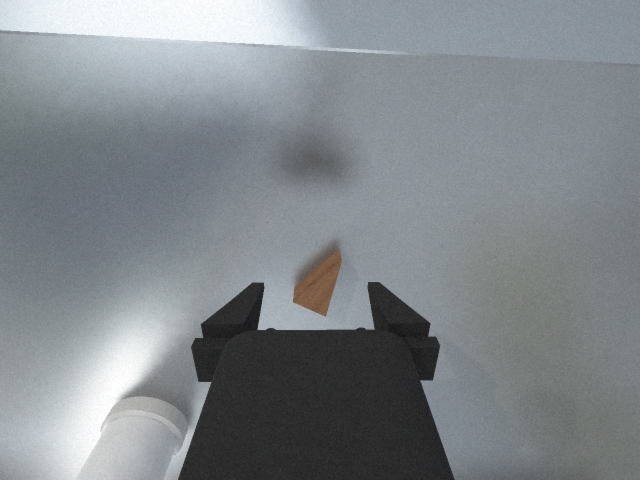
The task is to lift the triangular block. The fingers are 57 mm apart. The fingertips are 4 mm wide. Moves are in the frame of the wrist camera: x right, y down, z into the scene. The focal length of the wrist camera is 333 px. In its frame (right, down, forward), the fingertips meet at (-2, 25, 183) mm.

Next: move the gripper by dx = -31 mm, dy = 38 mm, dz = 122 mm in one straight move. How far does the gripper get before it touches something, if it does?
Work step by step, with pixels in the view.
Path of the gripper's tip: (316, 284) to (283, 308)
Height above the table: 105 mm to 12 mm
After 115 mm, a finger hits the triangular block at (323, 305).
Answer: About 115 mm

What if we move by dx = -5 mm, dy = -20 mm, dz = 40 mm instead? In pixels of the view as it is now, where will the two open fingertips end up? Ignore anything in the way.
(266, 246) and (351, 246)

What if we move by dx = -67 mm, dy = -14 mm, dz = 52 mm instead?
(181, 255) and (262, 255)

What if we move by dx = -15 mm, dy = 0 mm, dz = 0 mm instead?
(236, 285) and (340, 284)

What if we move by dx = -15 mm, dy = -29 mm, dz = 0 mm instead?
(236, 232) and (339, 232)
